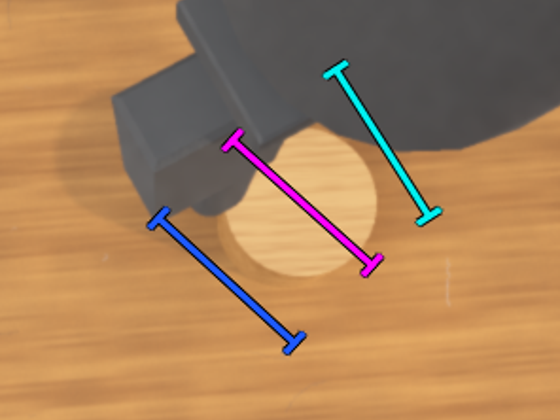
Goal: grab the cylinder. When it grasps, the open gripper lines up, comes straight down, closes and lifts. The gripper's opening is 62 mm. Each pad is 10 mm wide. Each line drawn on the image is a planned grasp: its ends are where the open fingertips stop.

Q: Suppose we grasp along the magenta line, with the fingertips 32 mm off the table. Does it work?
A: Yes.
